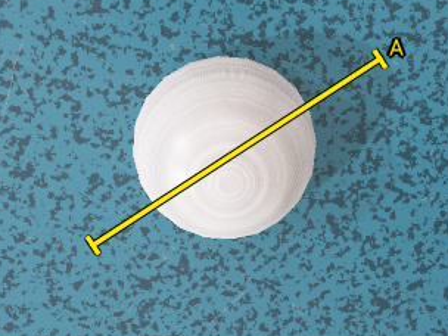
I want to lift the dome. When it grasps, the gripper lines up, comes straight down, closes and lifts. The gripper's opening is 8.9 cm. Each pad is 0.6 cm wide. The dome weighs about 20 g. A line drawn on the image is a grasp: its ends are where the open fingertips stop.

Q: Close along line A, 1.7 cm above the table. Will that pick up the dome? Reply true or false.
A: false
